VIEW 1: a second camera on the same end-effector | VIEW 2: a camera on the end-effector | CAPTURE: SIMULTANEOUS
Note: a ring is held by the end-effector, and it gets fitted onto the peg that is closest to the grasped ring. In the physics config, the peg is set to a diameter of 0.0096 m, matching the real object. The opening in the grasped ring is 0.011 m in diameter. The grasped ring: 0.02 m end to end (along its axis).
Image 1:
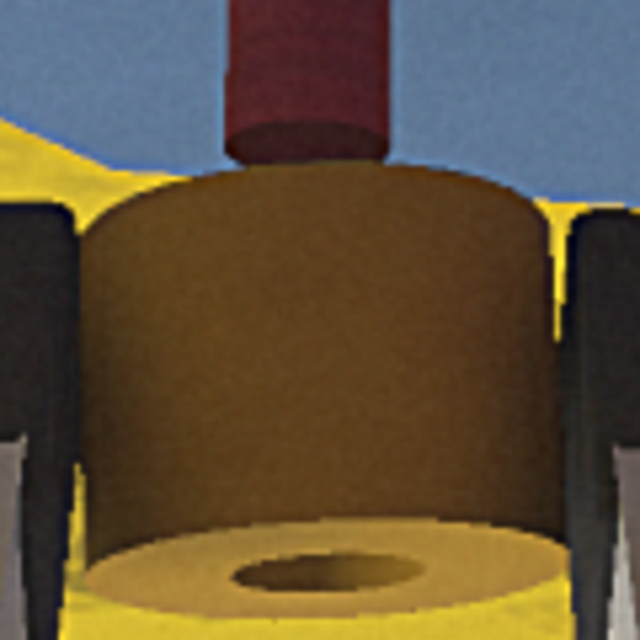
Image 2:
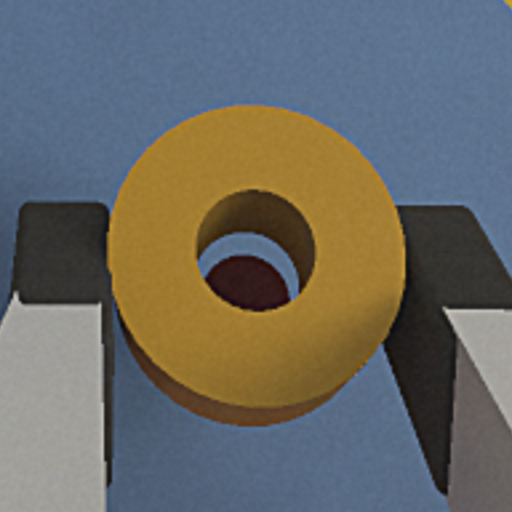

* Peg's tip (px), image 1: x=307, y=149
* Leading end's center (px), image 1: x=313, y=238
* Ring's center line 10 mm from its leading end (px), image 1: x=321, y=407
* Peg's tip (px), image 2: x=245, y=300
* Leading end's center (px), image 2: x=245, y=286
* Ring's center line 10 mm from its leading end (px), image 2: x=250, y=268
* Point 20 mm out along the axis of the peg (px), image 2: x=266, y=268
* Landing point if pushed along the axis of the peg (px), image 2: x=240, y=294
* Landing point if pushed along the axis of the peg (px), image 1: x=315, y=153
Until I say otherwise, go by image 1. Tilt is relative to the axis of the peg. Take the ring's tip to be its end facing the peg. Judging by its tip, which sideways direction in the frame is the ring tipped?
Left
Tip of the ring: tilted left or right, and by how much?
Left by 3°
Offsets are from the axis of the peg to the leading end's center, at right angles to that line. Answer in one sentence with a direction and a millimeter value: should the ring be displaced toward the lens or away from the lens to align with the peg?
It should be displaced 1 mm toward the lens.
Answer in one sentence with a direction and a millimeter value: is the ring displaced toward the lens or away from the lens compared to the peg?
It is displaced 1 mm away from the lens.
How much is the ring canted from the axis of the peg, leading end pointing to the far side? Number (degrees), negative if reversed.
-1
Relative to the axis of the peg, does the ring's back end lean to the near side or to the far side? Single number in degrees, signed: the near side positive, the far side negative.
-1
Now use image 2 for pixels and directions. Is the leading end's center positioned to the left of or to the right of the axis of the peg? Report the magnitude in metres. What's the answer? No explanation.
0.000 m
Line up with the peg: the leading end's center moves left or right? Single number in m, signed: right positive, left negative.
0.000
